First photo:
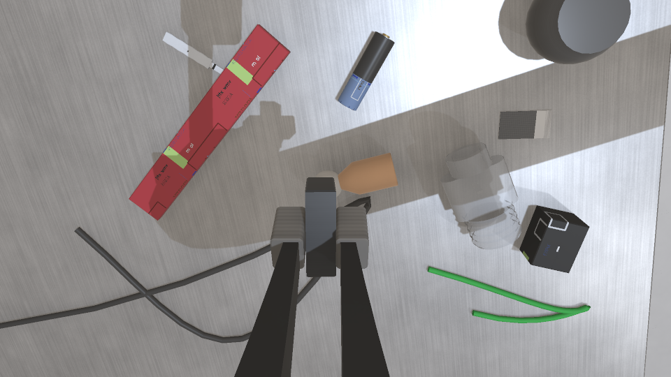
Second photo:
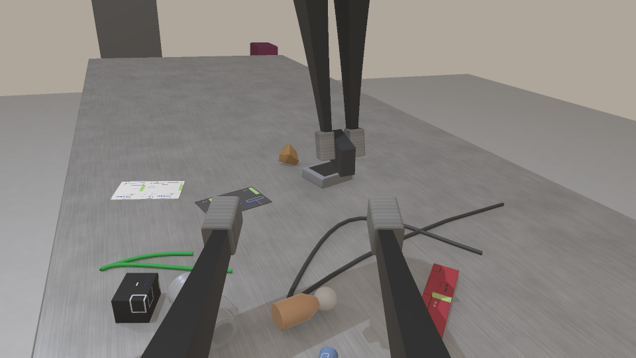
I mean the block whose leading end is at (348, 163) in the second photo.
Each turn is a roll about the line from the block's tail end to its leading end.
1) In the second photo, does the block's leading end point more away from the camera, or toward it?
Toward
